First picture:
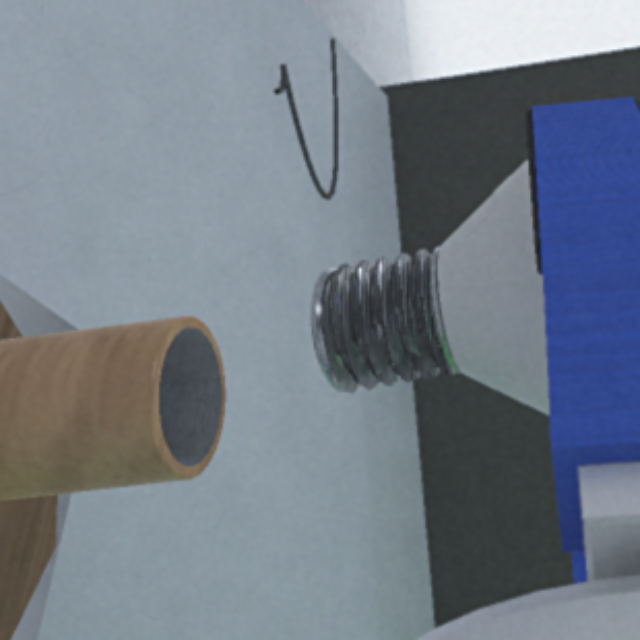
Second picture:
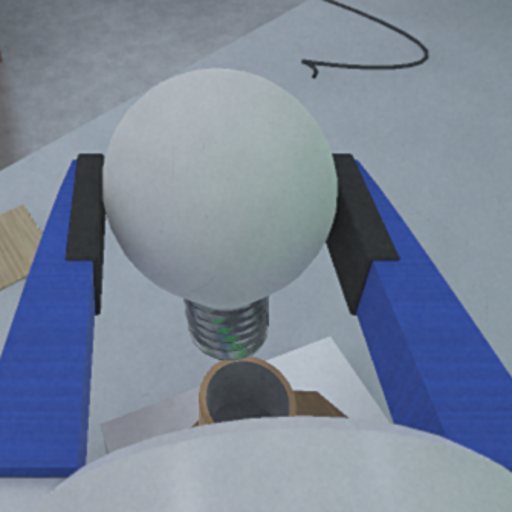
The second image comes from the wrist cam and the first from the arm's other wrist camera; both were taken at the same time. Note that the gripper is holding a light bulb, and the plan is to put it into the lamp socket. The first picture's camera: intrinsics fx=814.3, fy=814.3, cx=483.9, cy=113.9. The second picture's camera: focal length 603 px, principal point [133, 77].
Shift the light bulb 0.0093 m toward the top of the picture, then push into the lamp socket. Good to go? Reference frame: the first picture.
No. That move goes the wrong way. Tilt the light bulb's back end 3° toward the bottom of the picture and 3° further from the camera, pivoting on its leading end. Move the light bulb 0.0093 m toward the bottom of the picture. Then slide it straight in.
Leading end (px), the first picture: [333, 329]
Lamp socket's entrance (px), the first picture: [192, 394]
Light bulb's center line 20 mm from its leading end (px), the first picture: [427, 312]
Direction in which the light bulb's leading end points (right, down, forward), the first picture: [-0.97, 0.21, 0.13]
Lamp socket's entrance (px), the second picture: [247, 399]
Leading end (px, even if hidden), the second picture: [228, 324]
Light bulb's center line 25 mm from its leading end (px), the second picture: [223, 272]
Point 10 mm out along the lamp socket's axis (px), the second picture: [248, 383]
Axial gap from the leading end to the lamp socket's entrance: 0.0305 m
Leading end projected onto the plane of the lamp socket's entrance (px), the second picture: [226, 379]
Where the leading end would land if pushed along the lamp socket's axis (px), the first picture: [191, 348]
